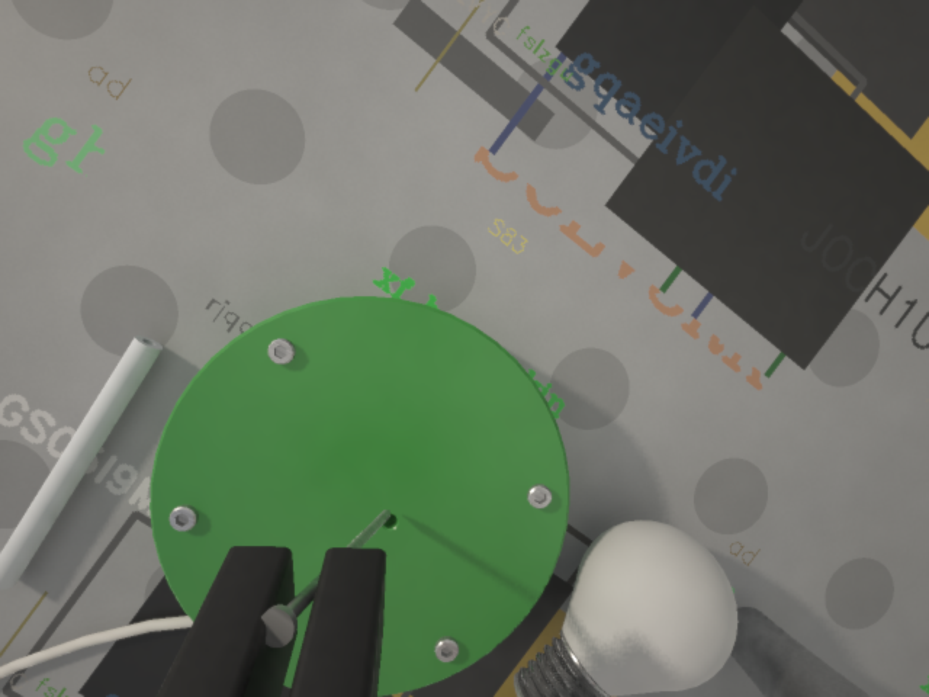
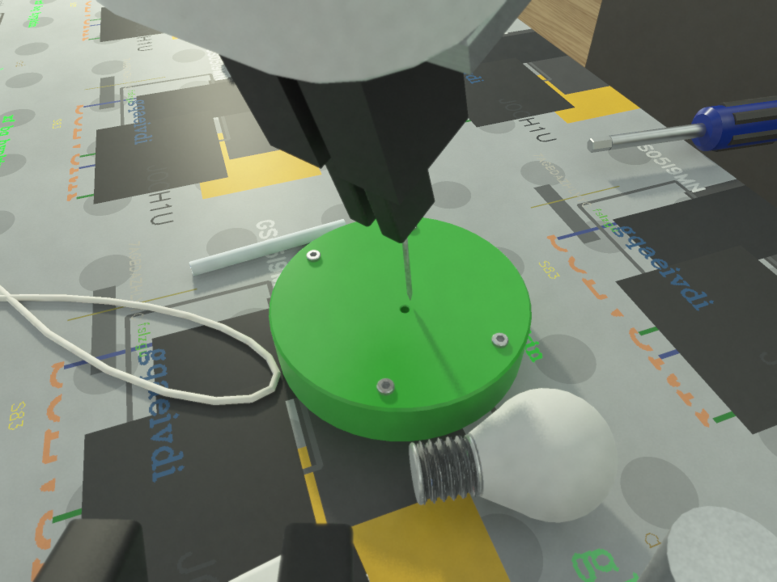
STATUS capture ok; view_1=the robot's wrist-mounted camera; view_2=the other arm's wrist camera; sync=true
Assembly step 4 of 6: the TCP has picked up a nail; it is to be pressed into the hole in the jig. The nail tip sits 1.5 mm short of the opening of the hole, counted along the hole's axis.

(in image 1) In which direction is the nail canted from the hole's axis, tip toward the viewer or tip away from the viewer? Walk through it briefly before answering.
Tip at (389, 510)
30 mm back along its center line: (338, 563)
If it were straight, that would be at (377, 592)
The difference has a component of 21.3 px toward the viewer
At about 6.19 px/mm, that's 21.3 / 6.19 = 3.4 mm
Its rear end leans asin(3.4 / 30) = 7° that way, so its tip points away from the viewer
Answer: Away
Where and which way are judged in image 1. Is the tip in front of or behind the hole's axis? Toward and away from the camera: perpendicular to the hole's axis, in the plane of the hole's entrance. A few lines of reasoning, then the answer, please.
Image 1: tip at (389, 510), hole at (389, 522)
Image 2: tip at (410, 300), hole at (404, 309)
Let g be the gap along the axis, d the offset away from image 1's camera, and s the offset to the right in image 1
s ≈ -0.4 mm
In image 1 it looks -2.4 mm out along the axis: 0.42 g + 0.91 d = -2.4
In image 2 it looks 3.0 mm out along the axis: 0.66 g - 0.57 d - 0.49 s = 3.0
Solving: g = 1.4 mm, d = -3.3 mm
Answer: In front
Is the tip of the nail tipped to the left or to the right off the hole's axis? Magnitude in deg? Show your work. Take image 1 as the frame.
Tip at (389, 510)
30 mm back along its center line: (338, 563)
If it were straight, that would be at (377, 592)
The difference has a component of 43.2 px to the left
At about 6.51 px/mm, that's 43.2 / 6.51 = 6.6 mm
Its rear end leans asin(6.6 / 30) = 13° that way, so its tip points to the right
Answer: 13° right
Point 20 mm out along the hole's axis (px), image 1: (383, 571)
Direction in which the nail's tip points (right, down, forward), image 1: [0.11, 0.06, 0.99]
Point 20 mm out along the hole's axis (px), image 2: (405, 267)
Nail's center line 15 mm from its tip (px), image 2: (406, 263)
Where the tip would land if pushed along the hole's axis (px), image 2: (410, 303)
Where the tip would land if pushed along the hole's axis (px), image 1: (390, 507)
